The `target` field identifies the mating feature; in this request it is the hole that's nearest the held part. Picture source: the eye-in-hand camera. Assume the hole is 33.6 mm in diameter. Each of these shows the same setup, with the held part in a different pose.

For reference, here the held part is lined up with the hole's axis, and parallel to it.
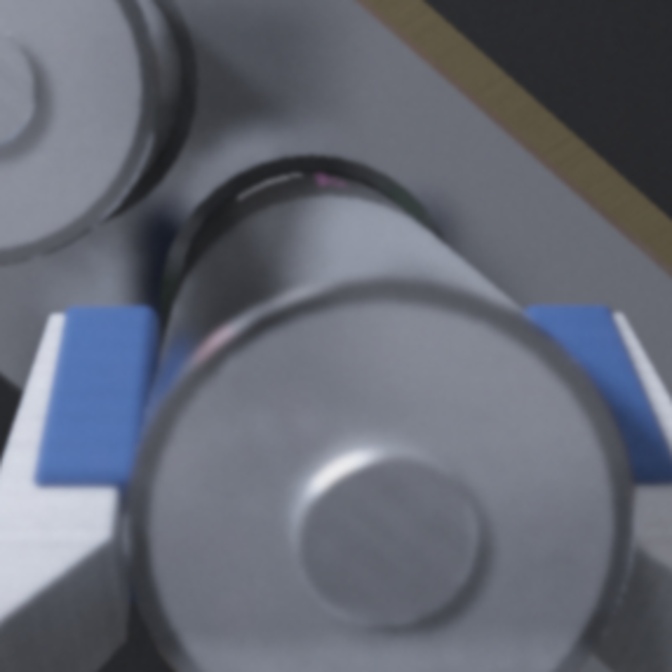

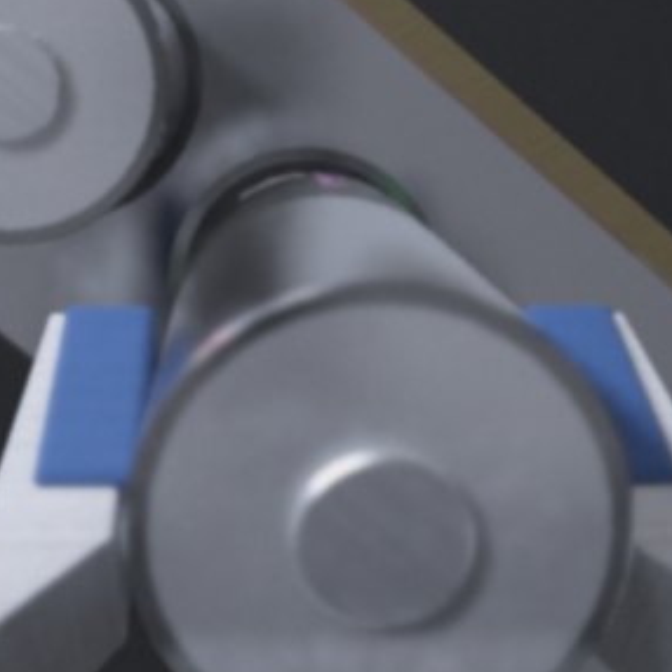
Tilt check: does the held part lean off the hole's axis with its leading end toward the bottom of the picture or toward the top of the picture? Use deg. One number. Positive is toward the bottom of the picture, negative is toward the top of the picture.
0
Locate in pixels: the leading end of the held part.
(311, 303)
